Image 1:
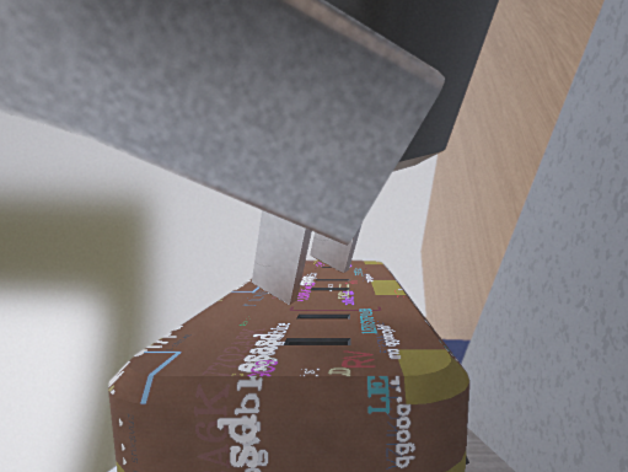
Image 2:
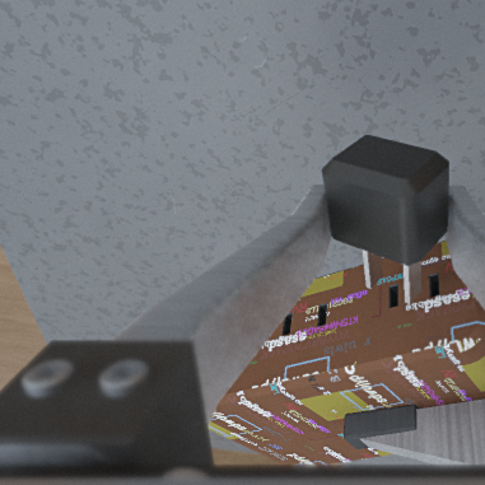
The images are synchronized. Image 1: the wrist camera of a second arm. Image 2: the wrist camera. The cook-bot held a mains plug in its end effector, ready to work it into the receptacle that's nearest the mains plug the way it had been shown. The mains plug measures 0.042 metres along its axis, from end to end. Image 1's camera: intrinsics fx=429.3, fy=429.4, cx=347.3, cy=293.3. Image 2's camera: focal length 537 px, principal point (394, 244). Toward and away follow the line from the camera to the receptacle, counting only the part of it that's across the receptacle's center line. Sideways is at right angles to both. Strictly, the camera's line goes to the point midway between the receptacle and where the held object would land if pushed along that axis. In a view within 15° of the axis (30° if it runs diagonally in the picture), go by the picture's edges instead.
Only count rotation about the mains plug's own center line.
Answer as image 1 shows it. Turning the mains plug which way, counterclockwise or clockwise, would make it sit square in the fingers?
counterclockwise

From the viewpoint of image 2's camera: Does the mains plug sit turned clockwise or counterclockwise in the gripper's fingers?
clockwise

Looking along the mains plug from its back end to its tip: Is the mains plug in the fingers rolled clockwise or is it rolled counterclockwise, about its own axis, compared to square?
clockwise

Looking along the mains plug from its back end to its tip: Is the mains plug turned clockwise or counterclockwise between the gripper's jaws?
clockwise
